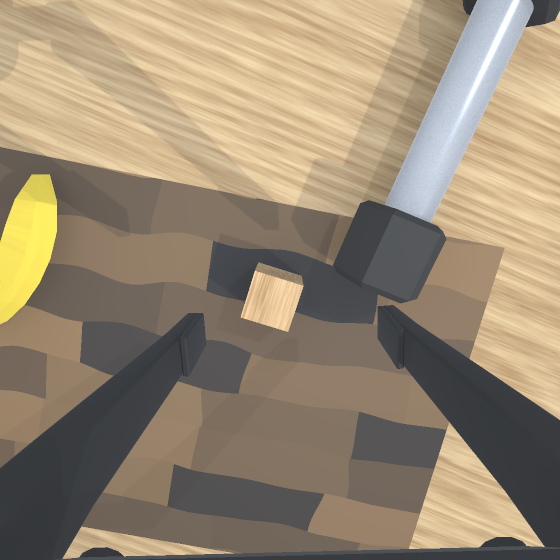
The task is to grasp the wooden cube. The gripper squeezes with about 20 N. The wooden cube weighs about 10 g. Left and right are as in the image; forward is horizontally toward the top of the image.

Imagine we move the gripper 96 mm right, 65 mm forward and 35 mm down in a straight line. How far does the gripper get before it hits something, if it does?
About 96 mm
